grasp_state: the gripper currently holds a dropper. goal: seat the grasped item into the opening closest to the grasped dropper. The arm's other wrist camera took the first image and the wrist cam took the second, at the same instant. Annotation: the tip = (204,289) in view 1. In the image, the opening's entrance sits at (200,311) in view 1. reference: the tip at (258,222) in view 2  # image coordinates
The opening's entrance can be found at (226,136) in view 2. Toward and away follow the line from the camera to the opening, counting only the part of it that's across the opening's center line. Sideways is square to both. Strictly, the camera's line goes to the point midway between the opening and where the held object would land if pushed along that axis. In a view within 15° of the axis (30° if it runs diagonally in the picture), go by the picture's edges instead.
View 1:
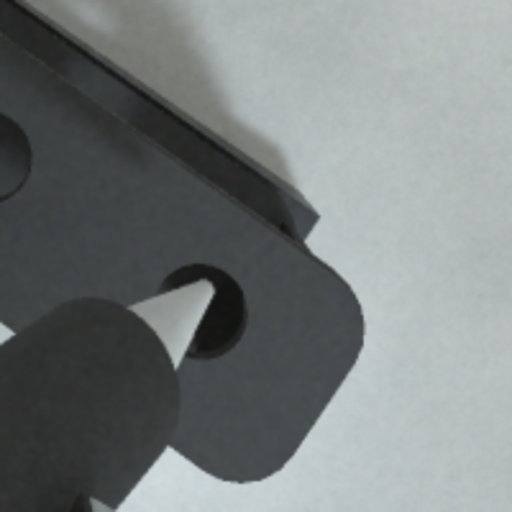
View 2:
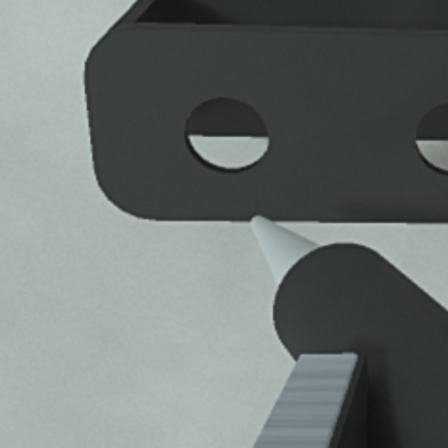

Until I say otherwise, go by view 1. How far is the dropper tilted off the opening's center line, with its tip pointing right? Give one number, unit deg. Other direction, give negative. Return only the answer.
20
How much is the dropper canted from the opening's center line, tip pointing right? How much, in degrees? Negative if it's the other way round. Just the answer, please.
20
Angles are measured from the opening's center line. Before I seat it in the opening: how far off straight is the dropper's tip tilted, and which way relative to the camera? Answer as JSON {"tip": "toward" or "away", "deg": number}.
{"tip": "away", "deg": 16}
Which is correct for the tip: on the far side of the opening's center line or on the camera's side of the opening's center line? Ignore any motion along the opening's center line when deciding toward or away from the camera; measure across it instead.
camera's side
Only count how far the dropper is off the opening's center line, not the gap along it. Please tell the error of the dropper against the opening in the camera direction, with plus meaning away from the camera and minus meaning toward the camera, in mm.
-10.3 mm
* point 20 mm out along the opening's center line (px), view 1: (226,372)
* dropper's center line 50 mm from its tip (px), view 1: (69,412)
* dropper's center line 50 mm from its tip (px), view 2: (360,328)
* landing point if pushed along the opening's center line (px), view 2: (276,174)
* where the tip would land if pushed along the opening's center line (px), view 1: (182,240)
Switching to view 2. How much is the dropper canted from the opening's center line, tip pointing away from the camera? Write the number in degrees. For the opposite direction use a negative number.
18
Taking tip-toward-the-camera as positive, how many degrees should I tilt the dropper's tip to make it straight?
18 degrees
